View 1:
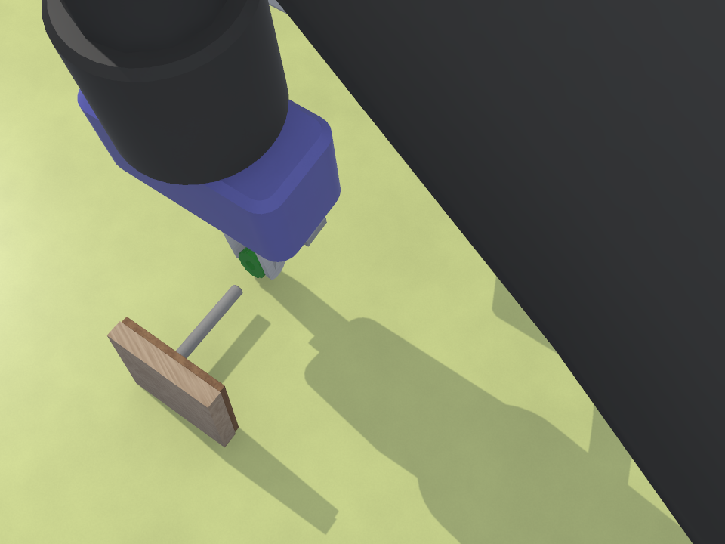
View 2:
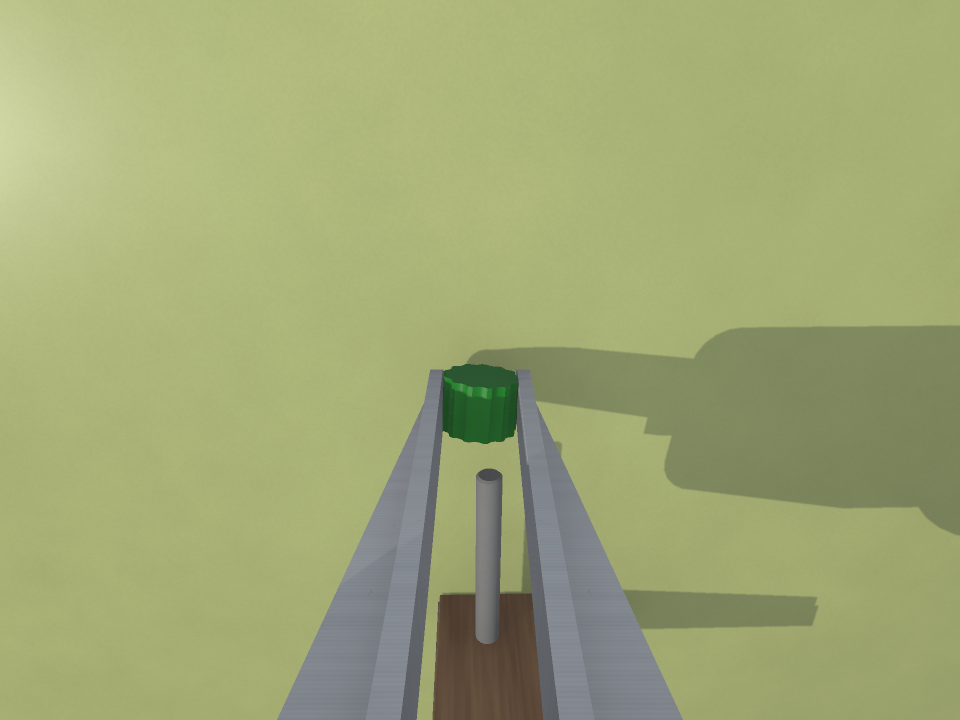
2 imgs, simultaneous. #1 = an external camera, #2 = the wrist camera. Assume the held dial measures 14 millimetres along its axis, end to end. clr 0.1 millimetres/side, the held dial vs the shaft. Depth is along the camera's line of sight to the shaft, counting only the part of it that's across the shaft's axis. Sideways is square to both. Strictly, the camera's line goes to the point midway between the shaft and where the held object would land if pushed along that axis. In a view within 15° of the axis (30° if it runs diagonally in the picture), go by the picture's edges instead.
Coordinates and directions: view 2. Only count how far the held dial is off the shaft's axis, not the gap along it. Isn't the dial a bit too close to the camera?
Yes
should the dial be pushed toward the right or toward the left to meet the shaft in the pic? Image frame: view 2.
toward the right
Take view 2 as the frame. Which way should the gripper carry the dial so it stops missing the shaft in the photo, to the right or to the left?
It should carry it to the right.
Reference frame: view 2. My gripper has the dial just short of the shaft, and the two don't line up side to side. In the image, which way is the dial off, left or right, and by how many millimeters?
Left, 3.0 mm
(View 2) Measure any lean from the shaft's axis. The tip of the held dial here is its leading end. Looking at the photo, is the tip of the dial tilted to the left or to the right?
To the left.
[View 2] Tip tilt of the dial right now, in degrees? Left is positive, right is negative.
+4°
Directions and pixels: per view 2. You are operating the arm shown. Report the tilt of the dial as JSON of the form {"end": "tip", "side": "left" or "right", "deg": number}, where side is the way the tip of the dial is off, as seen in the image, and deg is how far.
{"end": "tip", "side": "left", "deg": 4}
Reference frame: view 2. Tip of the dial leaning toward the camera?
Yes
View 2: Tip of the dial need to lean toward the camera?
No
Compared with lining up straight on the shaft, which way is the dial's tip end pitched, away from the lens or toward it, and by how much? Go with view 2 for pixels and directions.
Toward the lens, 7°
